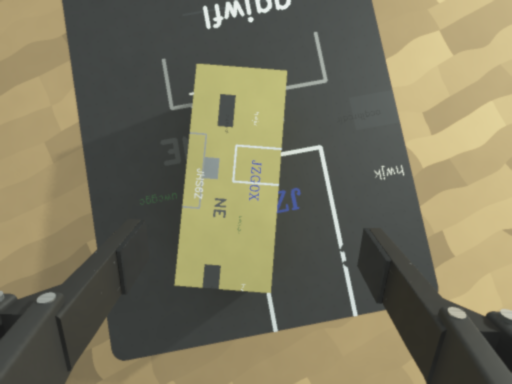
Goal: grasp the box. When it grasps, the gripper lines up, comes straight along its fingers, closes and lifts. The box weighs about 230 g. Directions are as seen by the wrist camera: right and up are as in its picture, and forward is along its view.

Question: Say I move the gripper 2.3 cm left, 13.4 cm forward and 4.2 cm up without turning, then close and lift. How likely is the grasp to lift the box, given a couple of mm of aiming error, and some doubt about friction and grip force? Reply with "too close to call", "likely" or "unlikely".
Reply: likely
